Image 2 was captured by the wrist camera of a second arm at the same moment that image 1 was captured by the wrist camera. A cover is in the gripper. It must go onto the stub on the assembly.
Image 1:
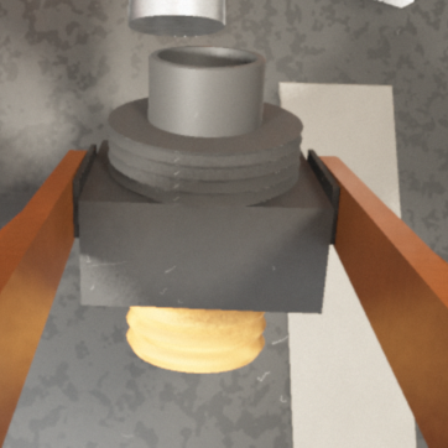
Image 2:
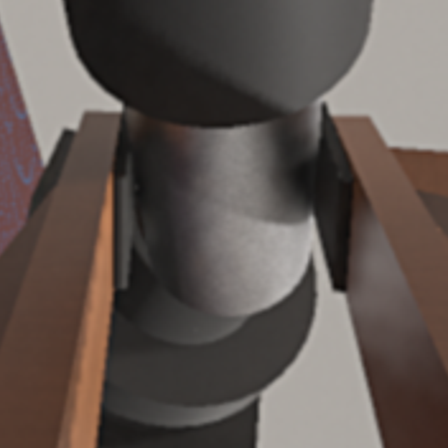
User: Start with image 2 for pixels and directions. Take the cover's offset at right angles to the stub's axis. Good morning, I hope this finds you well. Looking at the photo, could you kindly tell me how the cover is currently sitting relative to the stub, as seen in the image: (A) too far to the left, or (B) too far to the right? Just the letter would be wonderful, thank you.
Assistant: A
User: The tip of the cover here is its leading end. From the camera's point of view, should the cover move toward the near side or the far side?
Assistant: Toward the near side.
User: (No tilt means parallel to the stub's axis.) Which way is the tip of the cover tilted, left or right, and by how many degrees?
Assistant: Right, 21 degrees
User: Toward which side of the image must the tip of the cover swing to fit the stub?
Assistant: Left
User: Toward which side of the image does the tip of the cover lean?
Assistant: Right
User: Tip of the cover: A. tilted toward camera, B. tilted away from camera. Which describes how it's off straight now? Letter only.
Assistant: A
